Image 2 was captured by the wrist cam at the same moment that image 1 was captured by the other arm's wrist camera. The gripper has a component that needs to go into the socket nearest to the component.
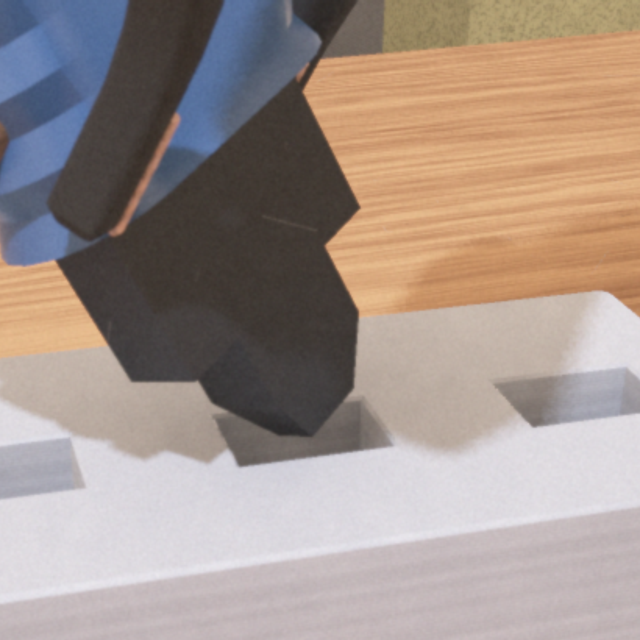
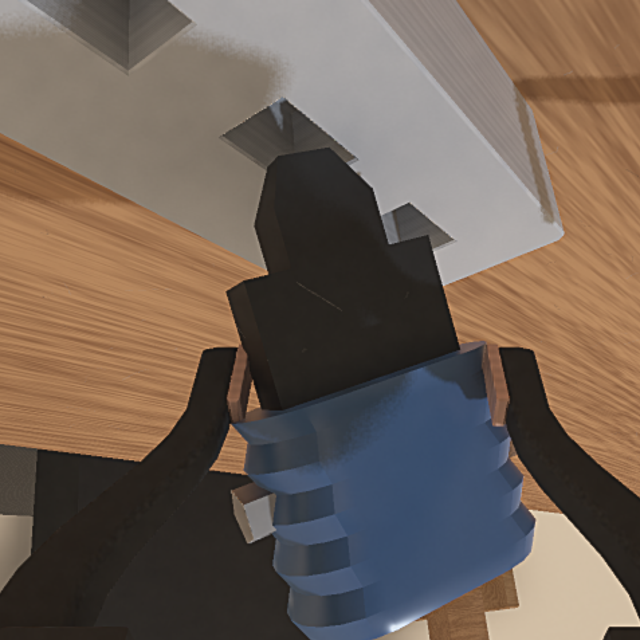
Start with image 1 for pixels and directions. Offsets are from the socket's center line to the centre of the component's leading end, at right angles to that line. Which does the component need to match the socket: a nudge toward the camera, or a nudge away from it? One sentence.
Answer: It needs a nudge away from the camera.
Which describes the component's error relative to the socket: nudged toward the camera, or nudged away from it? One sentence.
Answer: It's nudged toward the camera.
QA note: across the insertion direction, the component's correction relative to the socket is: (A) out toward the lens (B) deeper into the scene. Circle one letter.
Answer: B
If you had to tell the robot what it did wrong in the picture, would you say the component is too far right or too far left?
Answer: I'd say it's too far right.
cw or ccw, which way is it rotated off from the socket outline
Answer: ccw
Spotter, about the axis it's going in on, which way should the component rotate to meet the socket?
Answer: Clockwise
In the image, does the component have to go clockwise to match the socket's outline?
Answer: Yes.
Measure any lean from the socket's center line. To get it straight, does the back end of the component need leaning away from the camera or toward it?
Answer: Away from the camera
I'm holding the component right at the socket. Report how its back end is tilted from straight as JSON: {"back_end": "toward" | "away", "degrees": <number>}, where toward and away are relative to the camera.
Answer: {"back_end": "toward", "degrees": 3}
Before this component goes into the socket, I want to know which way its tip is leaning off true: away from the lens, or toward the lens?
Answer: Away from the lens
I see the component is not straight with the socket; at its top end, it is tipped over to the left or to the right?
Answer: It is tipped to the left.
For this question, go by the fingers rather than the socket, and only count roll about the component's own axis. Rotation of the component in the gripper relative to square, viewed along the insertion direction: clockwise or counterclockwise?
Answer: Clockwise
